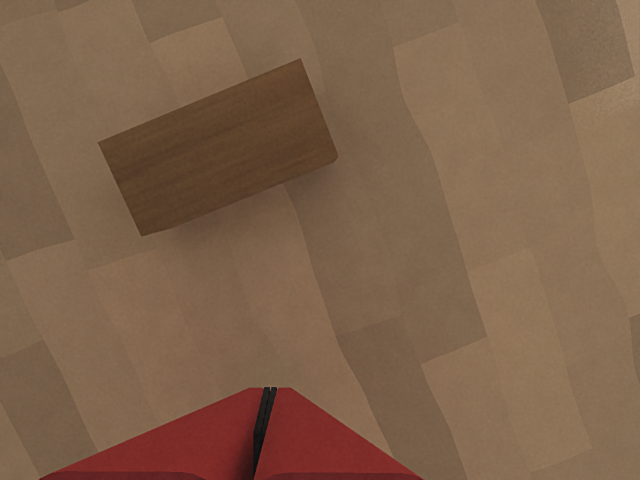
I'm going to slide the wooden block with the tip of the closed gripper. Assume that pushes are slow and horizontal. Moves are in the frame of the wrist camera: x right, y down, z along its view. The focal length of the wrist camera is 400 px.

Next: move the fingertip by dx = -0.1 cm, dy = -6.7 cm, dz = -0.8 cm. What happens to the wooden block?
It slides, and turns counterclockwise by about 15° (seen from above).

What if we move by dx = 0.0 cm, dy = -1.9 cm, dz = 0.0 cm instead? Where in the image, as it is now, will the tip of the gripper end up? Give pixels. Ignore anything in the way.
(270, 347)

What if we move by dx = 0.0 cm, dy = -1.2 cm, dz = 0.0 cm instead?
(270, 374)

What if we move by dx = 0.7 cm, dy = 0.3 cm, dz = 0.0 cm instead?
(296, 429)

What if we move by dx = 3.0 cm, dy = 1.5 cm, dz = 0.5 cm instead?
(382, 466)
